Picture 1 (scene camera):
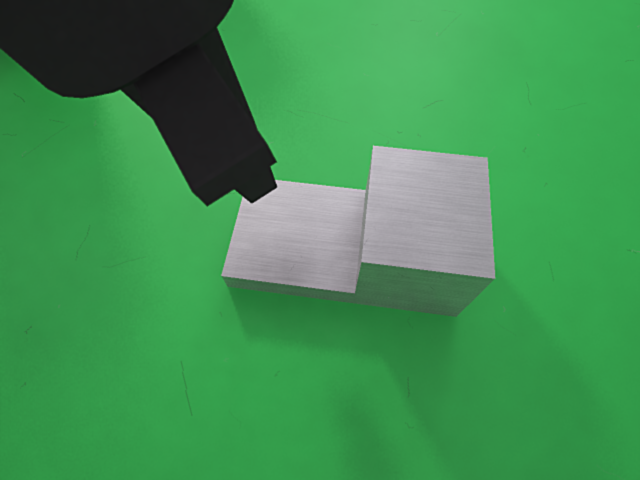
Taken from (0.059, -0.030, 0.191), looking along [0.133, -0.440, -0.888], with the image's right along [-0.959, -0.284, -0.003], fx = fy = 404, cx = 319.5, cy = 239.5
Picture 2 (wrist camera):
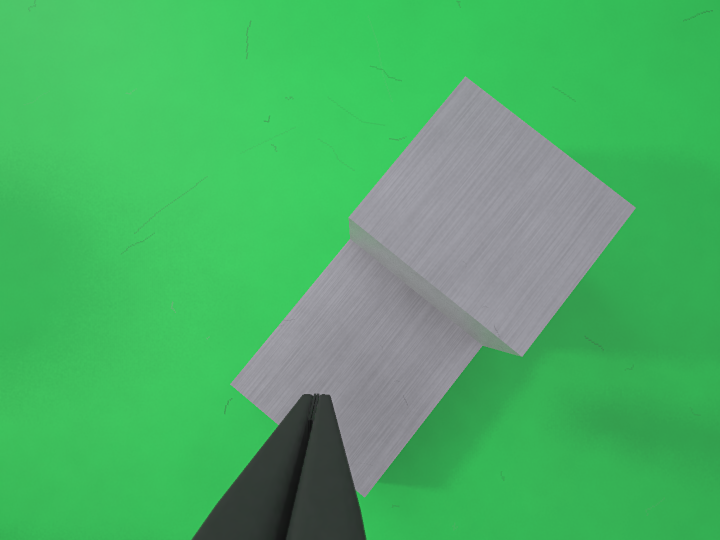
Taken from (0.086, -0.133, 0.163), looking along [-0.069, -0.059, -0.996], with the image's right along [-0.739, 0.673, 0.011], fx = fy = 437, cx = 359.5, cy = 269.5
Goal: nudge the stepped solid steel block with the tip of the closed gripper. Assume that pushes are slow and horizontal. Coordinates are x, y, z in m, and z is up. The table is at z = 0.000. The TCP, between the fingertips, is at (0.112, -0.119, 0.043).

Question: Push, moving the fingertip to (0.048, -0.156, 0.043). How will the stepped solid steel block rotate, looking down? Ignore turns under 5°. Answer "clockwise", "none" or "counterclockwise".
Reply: clockwise

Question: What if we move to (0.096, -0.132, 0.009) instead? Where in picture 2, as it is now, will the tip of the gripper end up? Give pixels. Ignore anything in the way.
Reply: (335, 330)

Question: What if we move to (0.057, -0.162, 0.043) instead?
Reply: (360, 167)

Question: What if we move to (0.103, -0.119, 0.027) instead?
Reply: (344, 384)
